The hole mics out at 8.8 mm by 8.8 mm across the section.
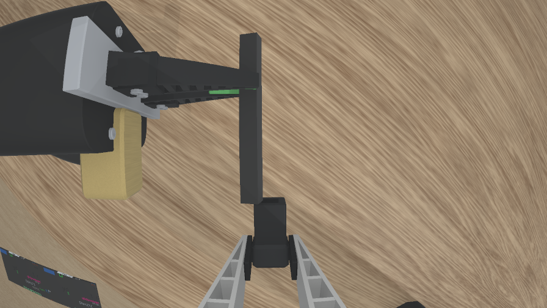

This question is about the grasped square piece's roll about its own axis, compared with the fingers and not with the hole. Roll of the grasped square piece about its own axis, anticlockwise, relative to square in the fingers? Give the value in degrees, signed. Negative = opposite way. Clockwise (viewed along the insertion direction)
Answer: -26
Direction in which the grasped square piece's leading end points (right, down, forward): [0.01, 1.00, 0.06]

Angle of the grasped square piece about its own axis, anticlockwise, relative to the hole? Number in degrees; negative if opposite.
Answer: -14

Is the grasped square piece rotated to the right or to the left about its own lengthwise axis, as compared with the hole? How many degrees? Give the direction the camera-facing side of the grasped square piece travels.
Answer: 14° left
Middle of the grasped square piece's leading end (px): [252, 201]
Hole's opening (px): [269, 200]
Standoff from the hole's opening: 0.1 mm

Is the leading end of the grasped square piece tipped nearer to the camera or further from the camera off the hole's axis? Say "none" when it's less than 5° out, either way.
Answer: none
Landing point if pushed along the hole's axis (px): [252, 202]
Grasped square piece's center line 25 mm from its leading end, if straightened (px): [251, 149]

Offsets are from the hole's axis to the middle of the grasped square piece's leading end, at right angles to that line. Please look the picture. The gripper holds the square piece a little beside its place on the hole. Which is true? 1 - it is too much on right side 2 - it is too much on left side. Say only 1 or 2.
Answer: 2

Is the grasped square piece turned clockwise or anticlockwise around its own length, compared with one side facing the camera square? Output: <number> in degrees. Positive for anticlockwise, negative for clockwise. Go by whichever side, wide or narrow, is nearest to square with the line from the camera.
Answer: -18
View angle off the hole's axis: 76°
